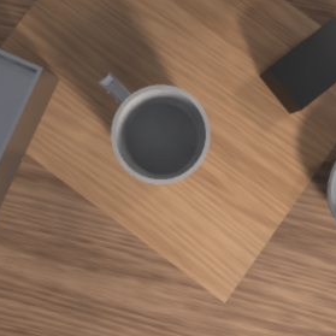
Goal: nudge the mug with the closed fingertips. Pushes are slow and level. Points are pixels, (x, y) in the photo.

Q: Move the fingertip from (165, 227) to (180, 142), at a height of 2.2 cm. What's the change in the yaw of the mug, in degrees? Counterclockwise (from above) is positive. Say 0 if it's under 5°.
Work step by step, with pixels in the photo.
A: In the photo, it goes mostly up.
The center of mass is at (156, 132).
The push's line passes right of the center of mass.
Pushing up, right of the center of mass, turns it counterclockwise.
Answer: 26
